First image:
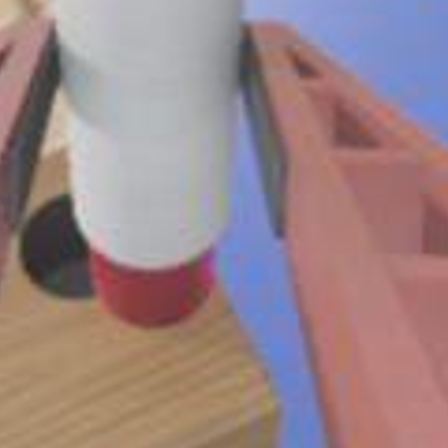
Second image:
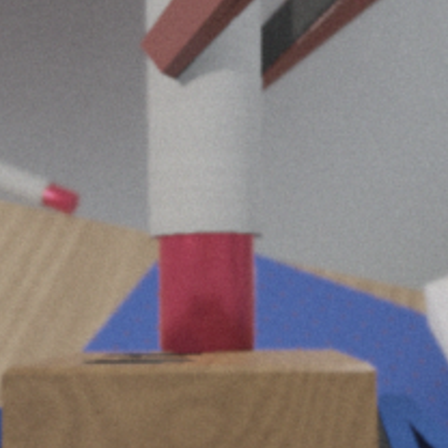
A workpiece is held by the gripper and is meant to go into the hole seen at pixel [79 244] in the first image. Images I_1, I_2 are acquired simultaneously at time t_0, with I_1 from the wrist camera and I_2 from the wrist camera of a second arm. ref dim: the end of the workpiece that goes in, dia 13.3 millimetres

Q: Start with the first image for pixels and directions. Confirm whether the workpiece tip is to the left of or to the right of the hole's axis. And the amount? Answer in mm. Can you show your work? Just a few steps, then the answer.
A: Tip at [153, 274], hole at [79, 244]
Gap along the axis ≈ 0.2 mm
Pushed straight in, it lands at [153, 275]
Its miss has a component of 72.6 px to the right
Scale that way ≈ 9.08 px/mm
Offset = 72.6 / 9.08 = 8.0 mm
Final answer: 8.0 mm right

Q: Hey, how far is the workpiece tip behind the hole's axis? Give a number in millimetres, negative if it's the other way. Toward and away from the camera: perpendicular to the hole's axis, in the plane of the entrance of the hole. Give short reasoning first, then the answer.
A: The first image: tip at [153, 274], hole at [79, 244]
The second image: tip at [207, 351], hole at [153, 354]
Let g be the gap along the axis, d the offset away from the first image's camera, and s the offset to the right in the first image
s ≈ 8.0 mm
In the first image it looks -4.2 mm out along the axis: 0.49 g + 0.87 d - 0.05 s = -4.2
In the second image it looks 0.4 mm out along the axis: 1.0 g + 0.02 d + 0.04 s = 0.4
Solving: g = 0.2 mm, d = -4.5 mm
Final answer: -4.5

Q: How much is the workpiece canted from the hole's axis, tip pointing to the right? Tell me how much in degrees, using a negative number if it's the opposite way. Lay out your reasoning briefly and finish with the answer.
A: Tip at [153, 274]
30 mm back along its center line: [151, 115]
If it were straight, that would be at [150, 115]
The difference has a component of 0.9 px to the right
At about 10.81 px/mm, that's 0.9 / 10.81 = 0.1 mm
Its back end leans asin(0.1 / 30) = 0° that way
Final answer: 0

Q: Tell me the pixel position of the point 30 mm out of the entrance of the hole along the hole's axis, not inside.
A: [62, 83]

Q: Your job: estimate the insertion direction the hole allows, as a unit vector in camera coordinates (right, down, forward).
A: [-0.01, 0.70, 0.72]

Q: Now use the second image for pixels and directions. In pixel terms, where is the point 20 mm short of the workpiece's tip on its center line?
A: [205, 207]

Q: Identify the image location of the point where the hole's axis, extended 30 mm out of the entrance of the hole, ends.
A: [150, 129]

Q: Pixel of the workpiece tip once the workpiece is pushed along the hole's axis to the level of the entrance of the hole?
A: [207, 352]
